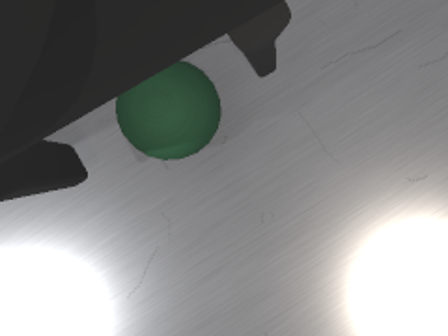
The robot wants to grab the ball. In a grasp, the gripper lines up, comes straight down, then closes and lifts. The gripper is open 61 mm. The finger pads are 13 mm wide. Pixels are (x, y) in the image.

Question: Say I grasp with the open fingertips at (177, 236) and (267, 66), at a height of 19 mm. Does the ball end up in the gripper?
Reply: No.
